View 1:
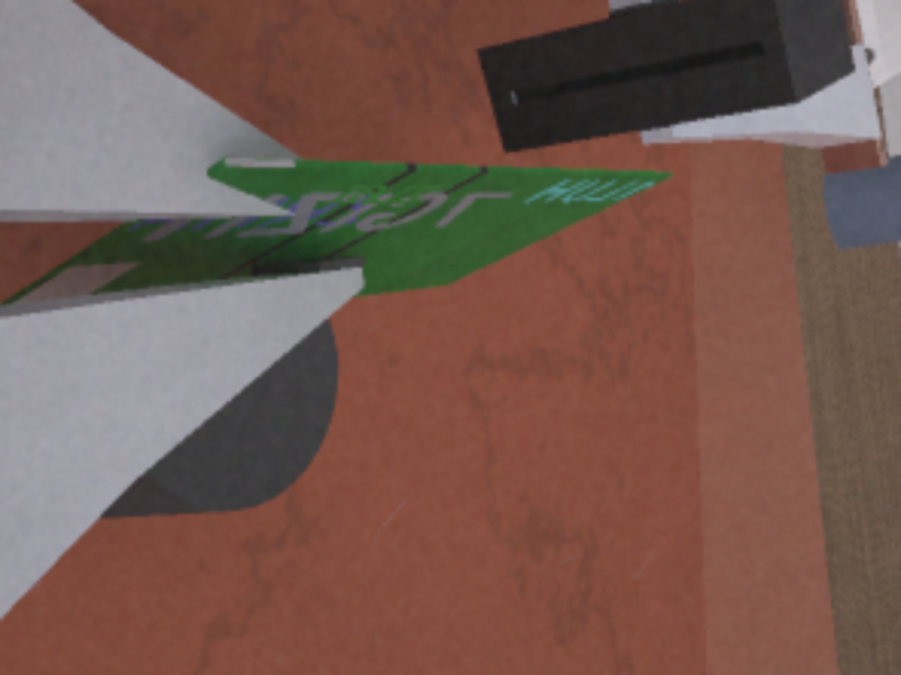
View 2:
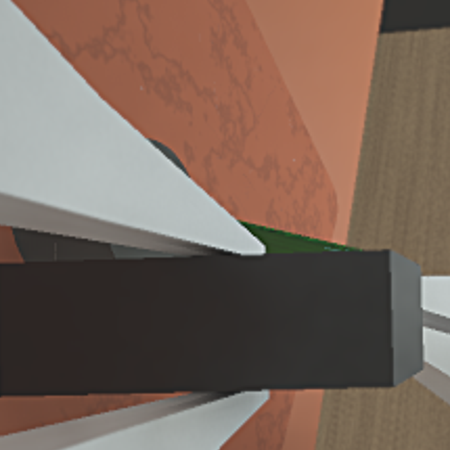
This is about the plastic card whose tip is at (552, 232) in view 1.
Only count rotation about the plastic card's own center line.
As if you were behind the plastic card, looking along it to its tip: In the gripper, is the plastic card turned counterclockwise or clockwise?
counterclockwise

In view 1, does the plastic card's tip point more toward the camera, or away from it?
away

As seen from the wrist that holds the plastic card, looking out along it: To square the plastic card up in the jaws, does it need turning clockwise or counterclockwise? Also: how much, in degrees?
clockwise, 19°

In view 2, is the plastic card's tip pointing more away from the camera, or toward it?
toward
